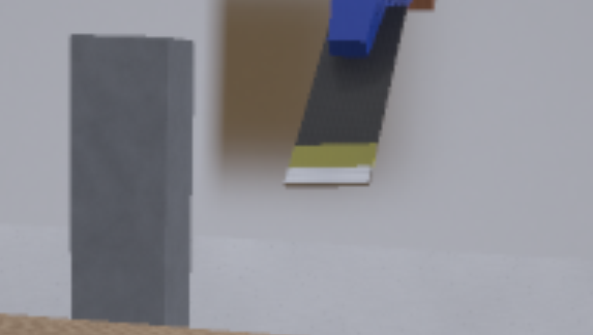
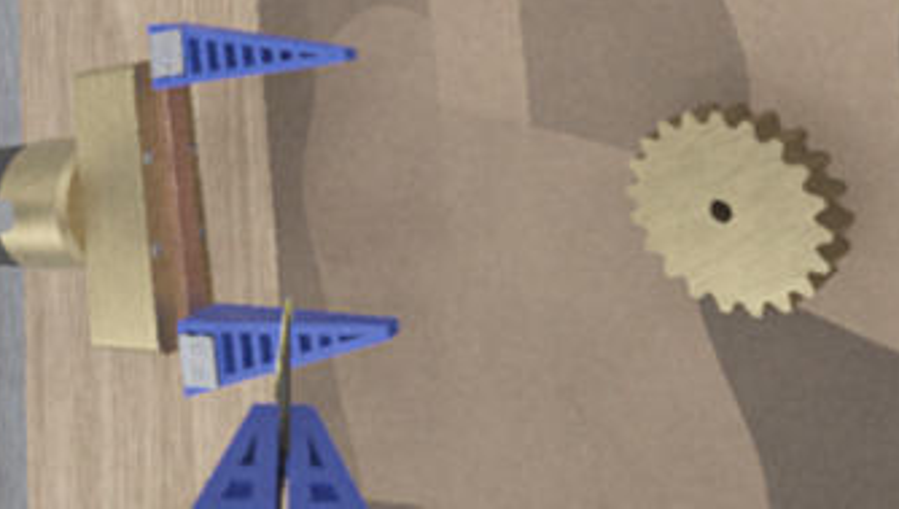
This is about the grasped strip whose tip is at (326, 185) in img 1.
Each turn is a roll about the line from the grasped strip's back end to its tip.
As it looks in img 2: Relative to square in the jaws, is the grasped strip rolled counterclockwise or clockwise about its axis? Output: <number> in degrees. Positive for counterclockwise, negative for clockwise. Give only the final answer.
-7
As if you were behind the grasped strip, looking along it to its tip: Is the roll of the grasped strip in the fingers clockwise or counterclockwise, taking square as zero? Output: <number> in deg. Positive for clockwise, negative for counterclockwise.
7
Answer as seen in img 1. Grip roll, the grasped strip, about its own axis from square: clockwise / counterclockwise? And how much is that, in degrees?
counterclockwise, 7°
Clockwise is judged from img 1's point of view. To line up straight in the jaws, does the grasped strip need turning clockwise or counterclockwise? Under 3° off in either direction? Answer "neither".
clockwise
